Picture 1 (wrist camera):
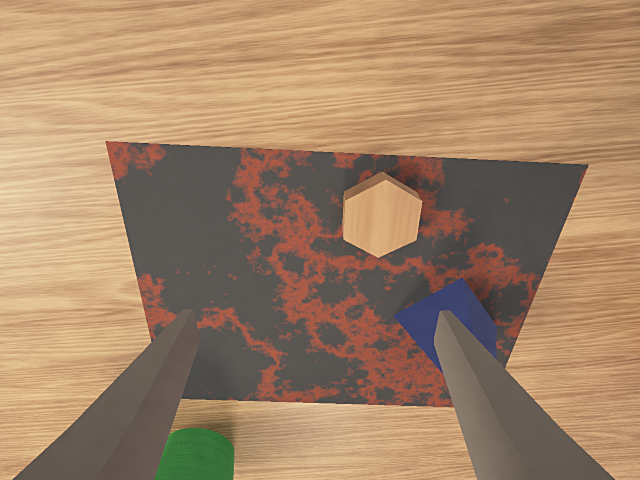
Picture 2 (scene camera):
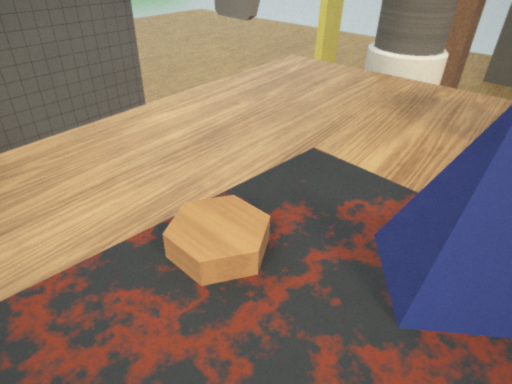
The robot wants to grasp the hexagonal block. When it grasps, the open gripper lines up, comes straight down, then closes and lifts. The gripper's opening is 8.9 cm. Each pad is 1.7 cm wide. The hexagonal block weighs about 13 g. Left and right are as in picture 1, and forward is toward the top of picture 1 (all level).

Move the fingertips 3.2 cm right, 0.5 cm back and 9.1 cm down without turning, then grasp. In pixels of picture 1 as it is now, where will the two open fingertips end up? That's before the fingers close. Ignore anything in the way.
(297, 225) and (447, 226)

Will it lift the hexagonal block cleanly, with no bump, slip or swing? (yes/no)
yes

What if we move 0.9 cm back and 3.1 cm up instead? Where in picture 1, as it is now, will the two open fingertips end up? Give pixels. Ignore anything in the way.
(173, 414) and (459, 415)

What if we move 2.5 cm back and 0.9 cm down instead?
(212, 356) and (422, 356)
